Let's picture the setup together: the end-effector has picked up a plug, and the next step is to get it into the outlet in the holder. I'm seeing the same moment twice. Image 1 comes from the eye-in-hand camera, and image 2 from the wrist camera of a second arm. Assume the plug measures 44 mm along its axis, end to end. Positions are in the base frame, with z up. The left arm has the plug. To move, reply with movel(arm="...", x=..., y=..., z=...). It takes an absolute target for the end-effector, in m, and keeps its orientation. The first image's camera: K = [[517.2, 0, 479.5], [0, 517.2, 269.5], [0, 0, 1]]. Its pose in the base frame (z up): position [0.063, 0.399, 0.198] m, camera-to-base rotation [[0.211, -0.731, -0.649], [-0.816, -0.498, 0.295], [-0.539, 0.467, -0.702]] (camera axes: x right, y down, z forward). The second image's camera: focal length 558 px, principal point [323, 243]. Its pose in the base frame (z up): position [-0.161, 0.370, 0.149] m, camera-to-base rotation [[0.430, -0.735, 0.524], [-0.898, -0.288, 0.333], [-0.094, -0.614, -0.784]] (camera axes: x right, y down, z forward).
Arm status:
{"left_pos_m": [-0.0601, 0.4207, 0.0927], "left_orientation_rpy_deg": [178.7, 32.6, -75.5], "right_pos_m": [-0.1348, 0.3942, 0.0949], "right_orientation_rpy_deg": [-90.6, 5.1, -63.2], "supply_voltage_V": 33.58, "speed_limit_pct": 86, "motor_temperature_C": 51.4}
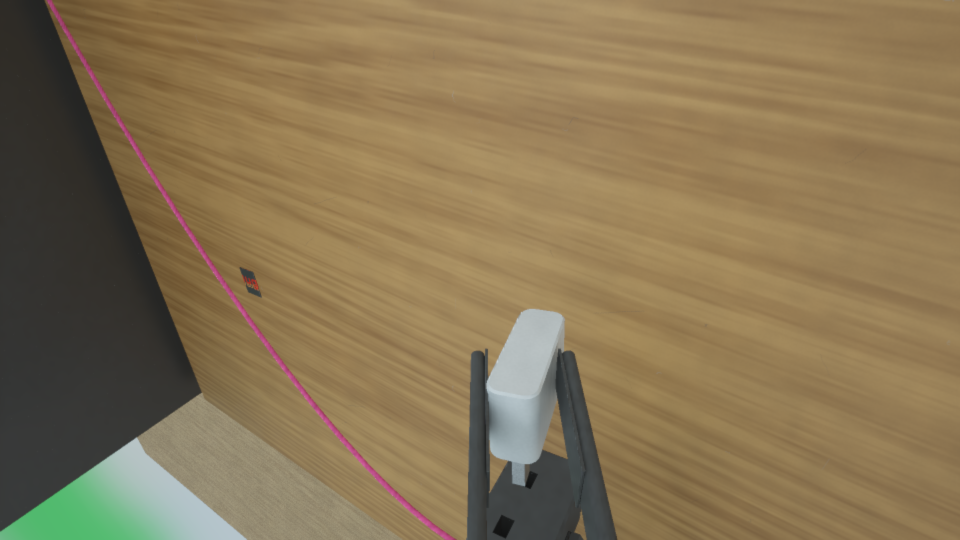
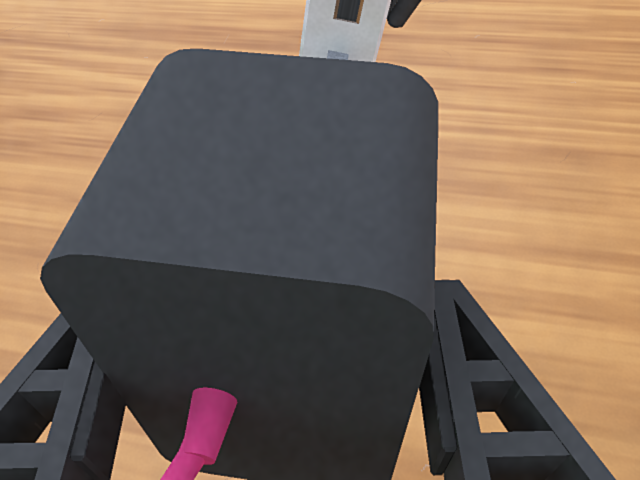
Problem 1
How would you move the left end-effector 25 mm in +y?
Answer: movel(arm="left", x=-0.0601, y=0.4457, z=0.0927)
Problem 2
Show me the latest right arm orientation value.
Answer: [-90.6, 5.1, -63.2]
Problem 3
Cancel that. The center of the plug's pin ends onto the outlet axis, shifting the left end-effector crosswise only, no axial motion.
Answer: movel(arm="left", x=-0.0616, y=0.4254, z=0.0928)
